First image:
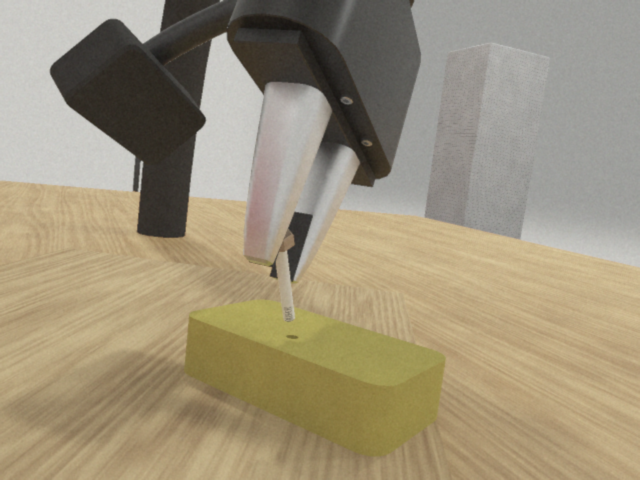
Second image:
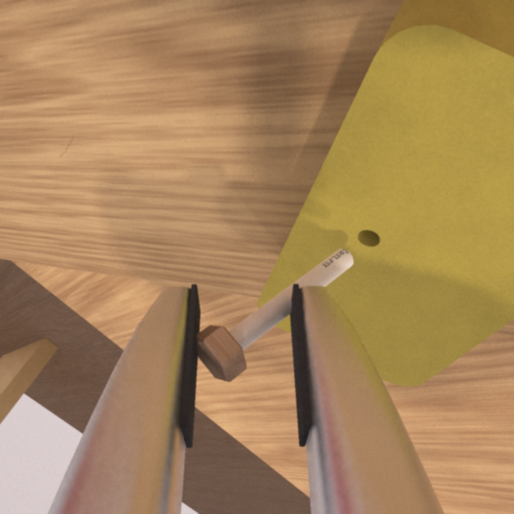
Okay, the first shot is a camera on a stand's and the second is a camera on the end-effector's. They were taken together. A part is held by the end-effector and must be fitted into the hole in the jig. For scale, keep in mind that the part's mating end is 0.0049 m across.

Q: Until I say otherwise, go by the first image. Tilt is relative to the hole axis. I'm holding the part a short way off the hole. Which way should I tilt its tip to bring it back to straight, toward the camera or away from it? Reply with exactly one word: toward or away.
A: toward
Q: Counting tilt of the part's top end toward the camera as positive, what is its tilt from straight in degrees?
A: 23°
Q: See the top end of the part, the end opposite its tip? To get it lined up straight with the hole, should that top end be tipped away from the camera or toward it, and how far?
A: Away from the camera, 23 degrees.
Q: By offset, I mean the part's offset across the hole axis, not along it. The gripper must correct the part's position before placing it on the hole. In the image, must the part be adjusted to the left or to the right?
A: To the right
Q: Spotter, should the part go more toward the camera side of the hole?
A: No
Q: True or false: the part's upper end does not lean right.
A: true
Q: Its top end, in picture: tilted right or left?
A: left
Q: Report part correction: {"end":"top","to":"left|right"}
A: {"end":"top","to":"right"}
